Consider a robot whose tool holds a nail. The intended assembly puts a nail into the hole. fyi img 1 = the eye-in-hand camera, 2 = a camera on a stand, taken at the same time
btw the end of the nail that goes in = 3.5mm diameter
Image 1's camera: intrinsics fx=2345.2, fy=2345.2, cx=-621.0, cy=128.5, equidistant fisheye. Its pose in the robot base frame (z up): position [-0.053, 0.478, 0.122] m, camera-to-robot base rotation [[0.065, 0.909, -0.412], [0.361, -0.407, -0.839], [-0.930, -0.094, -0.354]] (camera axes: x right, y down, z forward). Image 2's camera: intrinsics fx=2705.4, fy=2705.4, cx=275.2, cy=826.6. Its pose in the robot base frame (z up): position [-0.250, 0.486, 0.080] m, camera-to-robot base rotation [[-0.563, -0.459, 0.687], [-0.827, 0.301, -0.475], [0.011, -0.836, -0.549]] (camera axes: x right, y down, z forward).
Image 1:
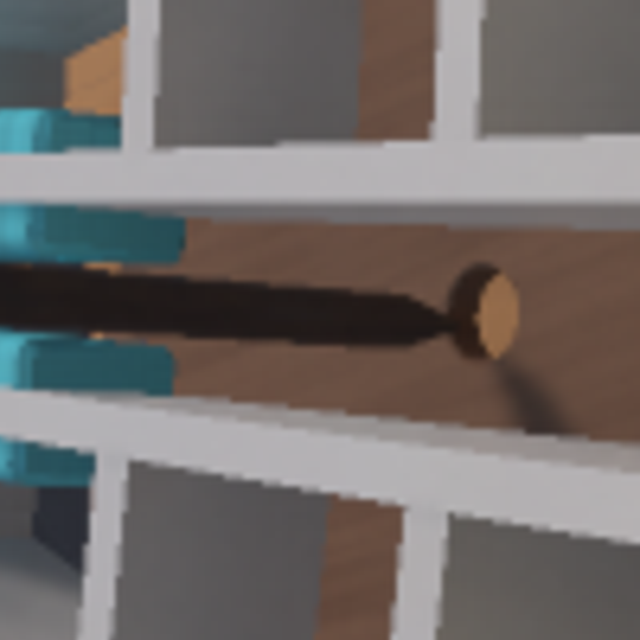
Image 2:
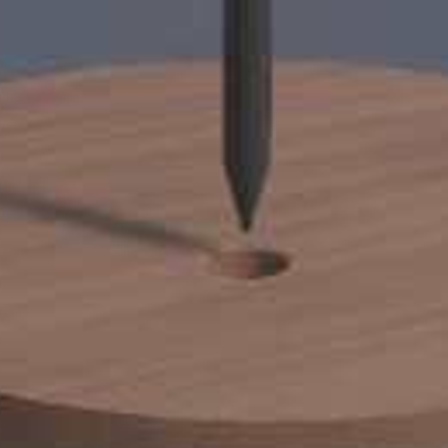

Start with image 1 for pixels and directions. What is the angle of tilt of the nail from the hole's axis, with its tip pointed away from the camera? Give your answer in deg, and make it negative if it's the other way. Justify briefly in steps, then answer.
If it were straight, the nail would be seen about 43° from end-on
It's seen about 43° from end-on
Its tail end leans 43 - 43 = 0°
Answer: 0
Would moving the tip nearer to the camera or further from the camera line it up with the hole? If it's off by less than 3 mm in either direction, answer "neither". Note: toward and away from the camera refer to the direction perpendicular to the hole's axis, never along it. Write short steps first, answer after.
Image 1: tip at (457, 325), hole at (480, 314)
Image 2: tip at (246, 231), hole at (245, 261)
Let g be the gap along the axis, d the offset away from image 1's camera, and s the offset downward in image 1
s ≈ 0.8 mm
In image 1 it looks 1.4 mm out along the axis: 0.67 g + 0.74 d = 1.4
In image 2 it looks 0.0 mm across the axis (right is positive): 0.98 d - 0.18 s = 0.0
Solving: g = 1.9 mm, d = 0.1 mm
Answer: neither
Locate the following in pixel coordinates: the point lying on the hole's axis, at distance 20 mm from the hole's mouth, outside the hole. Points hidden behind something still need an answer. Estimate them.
(258, 298)
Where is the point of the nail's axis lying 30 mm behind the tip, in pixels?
(101, 301)
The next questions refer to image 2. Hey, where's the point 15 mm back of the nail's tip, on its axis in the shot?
(247, 25)
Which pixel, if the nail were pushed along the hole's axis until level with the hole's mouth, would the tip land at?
(246, 257)
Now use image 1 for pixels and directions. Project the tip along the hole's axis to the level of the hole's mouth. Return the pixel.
(477, 327)
